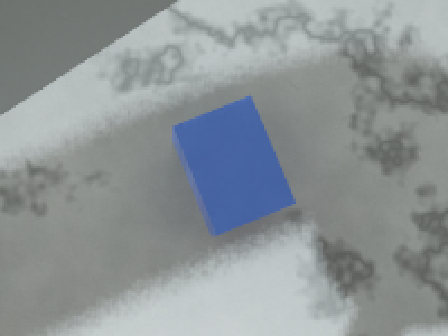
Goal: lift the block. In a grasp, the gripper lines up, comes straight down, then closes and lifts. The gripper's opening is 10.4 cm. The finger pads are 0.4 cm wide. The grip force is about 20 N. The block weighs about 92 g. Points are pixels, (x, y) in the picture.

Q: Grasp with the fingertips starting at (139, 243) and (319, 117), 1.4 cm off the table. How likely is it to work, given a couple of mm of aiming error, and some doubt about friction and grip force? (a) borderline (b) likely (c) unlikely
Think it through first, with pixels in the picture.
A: Way in: clear.
The fingers overlap it by 4.2 cm from their tips.
Width at the pads: 3.8 cm
Once gripped, the pads press on it about 10° from head-on.
Weight: about 92 g
Center of mass: (230, 168), 0.4 cm horizontally from the middle of where it's gripped
The pads can hold that.
Answer: b
